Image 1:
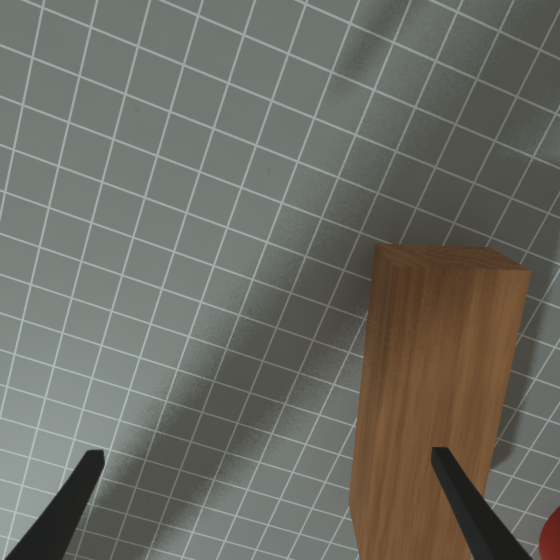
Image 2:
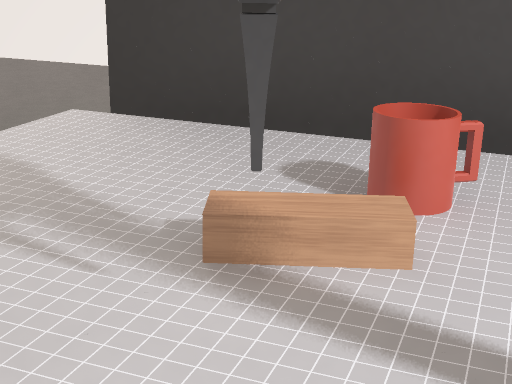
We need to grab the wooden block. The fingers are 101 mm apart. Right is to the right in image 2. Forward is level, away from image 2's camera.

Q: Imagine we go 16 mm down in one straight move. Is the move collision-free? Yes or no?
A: Yes
